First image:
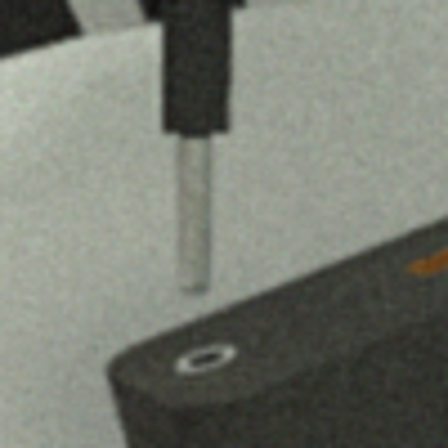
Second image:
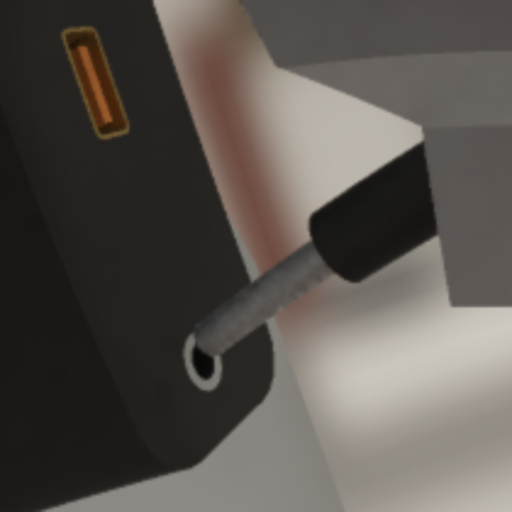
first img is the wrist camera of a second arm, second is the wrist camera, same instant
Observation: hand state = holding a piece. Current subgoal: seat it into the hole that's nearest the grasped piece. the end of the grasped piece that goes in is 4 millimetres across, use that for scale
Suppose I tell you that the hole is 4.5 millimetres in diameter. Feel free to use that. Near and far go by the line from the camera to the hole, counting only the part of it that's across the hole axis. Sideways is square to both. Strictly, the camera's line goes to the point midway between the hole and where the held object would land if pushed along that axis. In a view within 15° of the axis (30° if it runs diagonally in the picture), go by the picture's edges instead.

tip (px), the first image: [193, 292]
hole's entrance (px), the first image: [205, 359]
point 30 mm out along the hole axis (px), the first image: [138, 101]
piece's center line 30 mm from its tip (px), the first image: [197, 21]
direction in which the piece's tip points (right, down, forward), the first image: [0.01, 0.94, 0.34]
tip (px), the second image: [204, 342]
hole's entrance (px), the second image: [203, 361]
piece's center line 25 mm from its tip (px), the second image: [399, 206]
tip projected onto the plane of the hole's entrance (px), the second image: [161, 357]
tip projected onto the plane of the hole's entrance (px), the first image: [206, 338]
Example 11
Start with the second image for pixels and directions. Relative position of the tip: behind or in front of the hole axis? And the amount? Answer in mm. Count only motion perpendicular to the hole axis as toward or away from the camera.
in front, 7 mm
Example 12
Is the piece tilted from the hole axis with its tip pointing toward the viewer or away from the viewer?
away
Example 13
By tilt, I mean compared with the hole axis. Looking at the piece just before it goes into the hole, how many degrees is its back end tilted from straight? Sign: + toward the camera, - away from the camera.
+4°
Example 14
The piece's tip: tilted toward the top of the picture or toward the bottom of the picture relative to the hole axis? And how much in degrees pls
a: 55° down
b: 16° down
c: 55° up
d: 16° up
b
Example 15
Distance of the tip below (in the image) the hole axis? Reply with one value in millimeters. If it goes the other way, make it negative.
-2
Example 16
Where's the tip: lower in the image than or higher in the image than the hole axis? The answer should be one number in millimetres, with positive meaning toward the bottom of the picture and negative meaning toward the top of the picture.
-2
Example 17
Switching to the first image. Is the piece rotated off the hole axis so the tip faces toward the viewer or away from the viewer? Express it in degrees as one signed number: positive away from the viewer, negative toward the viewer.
-7
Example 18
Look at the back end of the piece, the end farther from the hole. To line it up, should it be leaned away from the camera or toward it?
Toward it
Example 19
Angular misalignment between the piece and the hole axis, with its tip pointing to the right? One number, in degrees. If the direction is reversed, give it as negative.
-15
